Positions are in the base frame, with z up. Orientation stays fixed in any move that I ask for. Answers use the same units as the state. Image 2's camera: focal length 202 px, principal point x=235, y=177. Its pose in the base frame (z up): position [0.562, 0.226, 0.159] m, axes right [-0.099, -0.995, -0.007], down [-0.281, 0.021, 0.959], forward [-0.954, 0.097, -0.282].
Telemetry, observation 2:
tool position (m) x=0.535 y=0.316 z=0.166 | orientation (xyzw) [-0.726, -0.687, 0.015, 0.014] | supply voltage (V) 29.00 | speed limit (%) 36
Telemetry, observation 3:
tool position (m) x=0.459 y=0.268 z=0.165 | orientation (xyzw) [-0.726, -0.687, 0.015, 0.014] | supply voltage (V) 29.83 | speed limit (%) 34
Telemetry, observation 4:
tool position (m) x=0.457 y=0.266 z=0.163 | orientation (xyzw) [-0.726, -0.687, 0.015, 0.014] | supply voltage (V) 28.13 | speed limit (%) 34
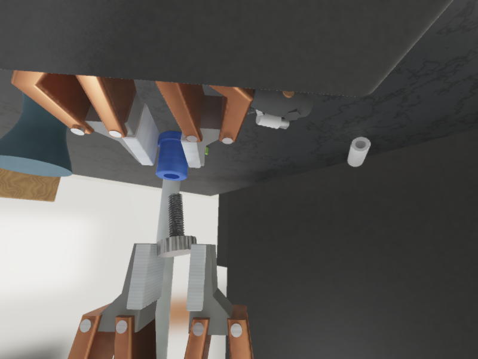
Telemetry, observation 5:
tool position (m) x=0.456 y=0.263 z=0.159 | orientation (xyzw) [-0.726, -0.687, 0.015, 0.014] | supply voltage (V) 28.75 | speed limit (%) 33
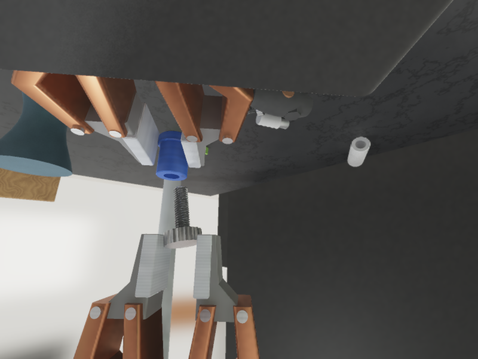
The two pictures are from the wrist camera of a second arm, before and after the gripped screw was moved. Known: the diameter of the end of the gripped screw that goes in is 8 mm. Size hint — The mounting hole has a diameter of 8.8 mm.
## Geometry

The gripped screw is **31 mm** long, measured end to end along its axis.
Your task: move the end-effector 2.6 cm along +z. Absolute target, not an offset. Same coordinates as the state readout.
x=0.456 y=0.263 z=0.185
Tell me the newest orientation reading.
[-0.726, -0.687, 0.015, 0.014]
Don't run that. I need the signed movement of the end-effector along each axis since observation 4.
x=-0.001 y=-0.003 z=-0.004
